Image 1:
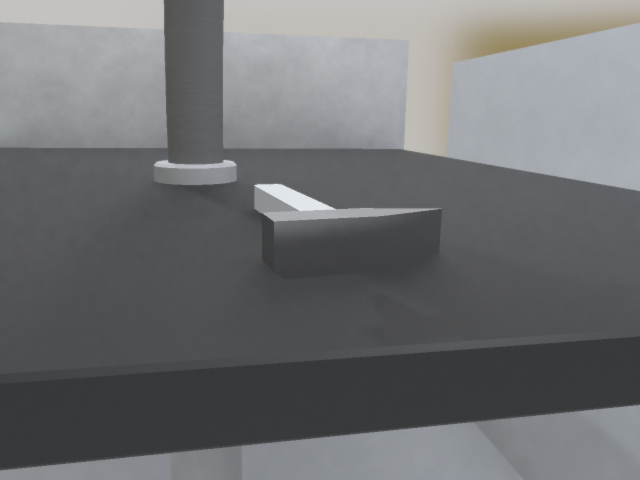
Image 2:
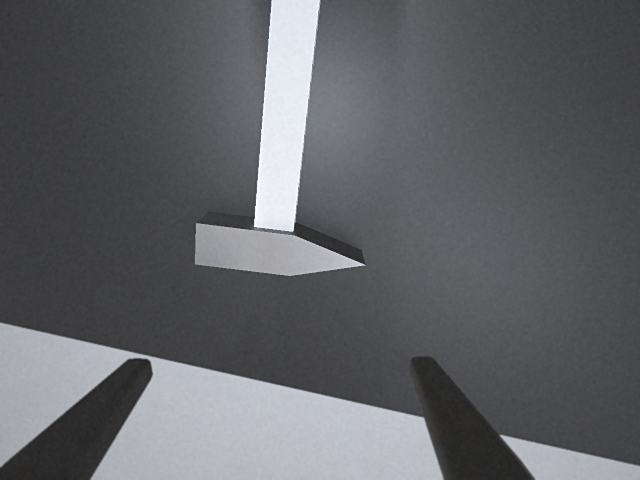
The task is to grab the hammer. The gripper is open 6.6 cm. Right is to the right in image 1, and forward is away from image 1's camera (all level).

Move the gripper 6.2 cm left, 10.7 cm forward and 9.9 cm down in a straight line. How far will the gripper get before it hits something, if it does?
All the way
